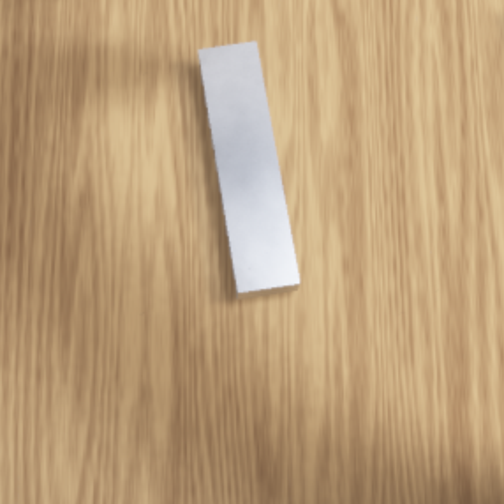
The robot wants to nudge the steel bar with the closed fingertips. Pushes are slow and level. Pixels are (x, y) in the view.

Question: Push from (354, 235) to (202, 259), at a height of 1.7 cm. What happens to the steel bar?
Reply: It slides, and turns clockwise by about 35° (seen from above).
